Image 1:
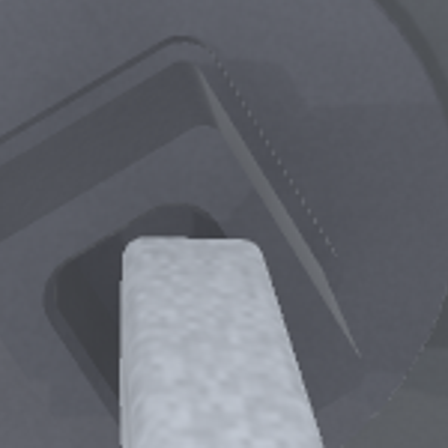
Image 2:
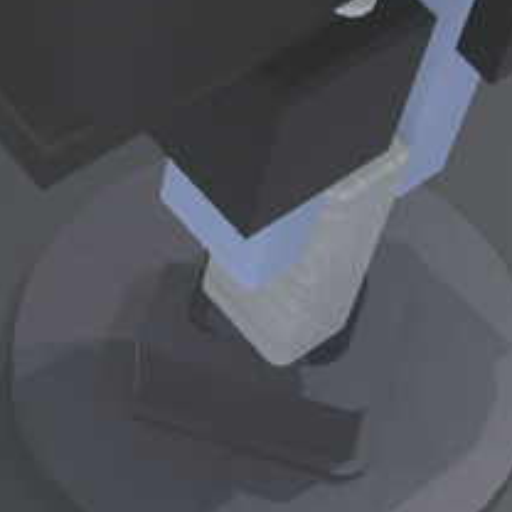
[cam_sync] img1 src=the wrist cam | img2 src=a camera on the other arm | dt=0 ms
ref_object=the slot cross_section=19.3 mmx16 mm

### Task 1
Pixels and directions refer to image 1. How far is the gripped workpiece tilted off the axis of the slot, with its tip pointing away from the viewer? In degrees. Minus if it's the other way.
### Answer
+5
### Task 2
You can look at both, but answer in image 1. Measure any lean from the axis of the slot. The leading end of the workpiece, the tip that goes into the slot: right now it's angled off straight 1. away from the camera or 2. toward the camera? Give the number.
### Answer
1
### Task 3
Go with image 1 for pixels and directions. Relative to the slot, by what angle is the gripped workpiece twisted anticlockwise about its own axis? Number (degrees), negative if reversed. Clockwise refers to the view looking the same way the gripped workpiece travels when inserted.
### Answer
-32
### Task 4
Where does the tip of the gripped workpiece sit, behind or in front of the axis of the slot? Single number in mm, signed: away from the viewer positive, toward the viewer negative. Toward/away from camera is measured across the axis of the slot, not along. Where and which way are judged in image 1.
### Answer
-0.7
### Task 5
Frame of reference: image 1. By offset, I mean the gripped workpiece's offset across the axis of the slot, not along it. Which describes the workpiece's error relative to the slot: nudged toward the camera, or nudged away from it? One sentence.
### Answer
It's nudged toward the camera.
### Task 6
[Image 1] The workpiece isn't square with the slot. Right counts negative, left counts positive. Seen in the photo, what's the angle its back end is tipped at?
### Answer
2°
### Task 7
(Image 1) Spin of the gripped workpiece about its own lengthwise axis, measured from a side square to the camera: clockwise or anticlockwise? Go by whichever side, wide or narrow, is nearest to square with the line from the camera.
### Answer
clockwise
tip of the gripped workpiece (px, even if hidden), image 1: (190, 321)
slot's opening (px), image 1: (167, 325)
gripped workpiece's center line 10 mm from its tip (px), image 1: (204, 403)
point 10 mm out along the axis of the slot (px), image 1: (183, 416)
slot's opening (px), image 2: (278, 295)
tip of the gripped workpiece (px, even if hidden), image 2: (273, 305)
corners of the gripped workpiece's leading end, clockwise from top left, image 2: (203, 286), (269, 244), (343, 323), (277, 367)
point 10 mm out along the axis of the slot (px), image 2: (284, 250)
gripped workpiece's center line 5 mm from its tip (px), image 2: (280, 284)
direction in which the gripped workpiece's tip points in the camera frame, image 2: [-0.11, 0.49, 0.87]
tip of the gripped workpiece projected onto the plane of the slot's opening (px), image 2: (272, 309)
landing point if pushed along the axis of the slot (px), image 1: (189, 313)
